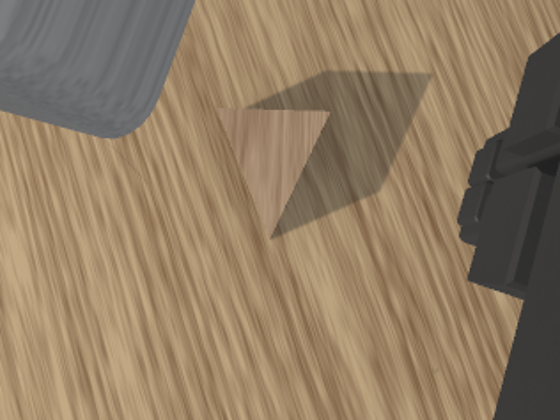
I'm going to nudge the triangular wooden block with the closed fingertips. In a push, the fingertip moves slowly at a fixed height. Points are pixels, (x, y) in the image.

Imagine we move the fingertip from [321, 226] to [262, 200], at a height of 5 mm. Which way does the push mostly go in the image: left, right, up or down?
left

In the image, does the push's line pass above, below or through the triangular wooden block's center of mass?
Below it

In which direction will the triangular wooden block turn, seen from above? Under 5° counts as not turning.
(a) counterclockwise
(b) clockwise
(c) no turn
b
